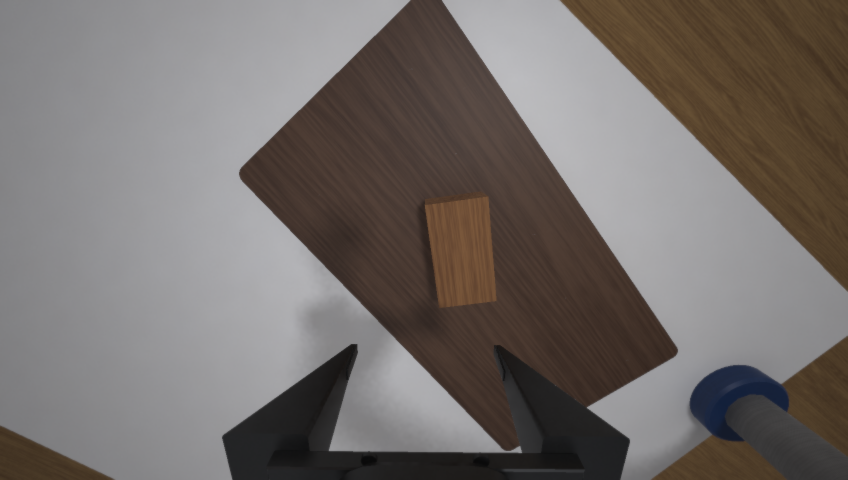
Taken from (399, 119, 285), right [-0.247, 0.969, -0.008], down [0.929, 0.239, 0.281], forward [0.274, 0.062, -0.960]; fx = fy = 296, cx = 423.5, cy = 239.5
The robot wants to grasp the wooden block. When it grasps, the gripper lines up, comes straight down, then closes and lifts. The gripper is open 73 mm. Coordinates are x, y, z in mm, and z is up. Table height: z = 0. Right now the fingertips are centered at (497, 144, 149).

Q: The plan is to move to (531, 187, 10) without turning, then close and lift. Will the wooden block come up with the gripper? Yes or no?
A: No

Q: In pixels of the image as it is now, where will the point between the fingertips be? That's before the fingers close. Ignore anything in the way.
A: (458, 299)
